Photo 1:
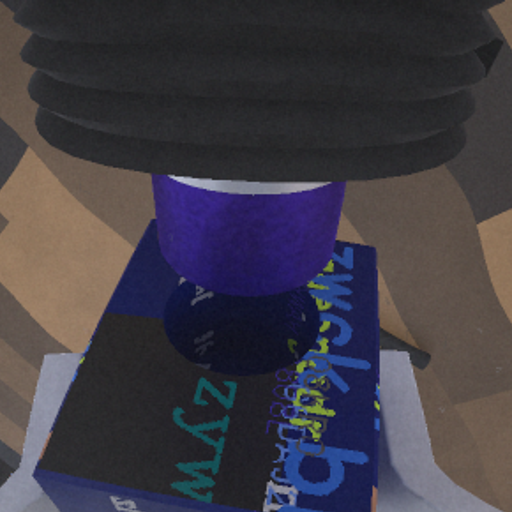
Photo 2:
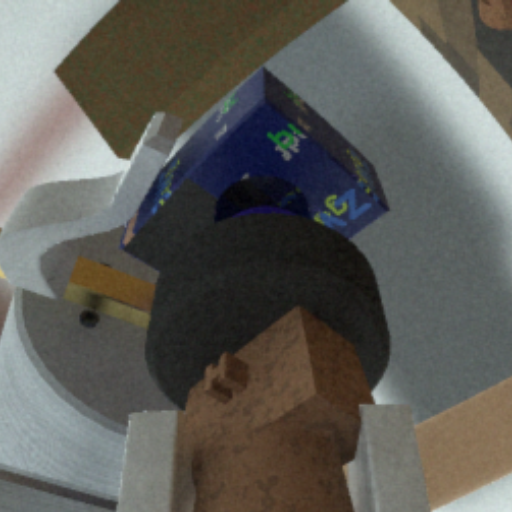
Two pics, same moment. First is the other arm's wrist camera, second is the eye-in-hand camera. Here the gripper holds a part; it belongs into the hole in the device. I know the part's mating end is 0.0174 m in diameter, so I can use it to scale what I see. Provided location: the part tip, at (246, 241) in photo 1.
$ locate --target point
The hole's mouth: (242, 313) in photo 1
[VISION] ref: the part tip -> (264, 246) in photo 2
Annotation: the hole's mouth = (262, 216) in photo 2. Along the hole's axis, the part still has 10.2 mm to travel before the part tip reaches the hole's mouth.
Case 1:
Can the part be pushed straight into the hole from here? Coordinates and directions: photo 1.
Yes. It's lined up and straight, so guide it straight in.
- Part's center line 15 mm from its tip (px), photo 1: (251, 101)
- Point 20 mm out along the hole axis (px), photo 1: (247, 156)
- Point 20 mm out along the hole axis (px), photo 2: (264, 280)
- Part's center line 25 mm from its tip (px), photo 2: (267, 345)
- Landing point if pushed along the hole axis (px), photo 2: (263, 216)
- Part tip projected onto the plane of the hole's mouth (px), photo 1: (243, 311)
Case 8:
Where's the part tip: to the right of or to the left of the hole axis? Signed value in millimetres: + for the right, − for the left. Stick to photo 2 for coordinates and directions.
0.3
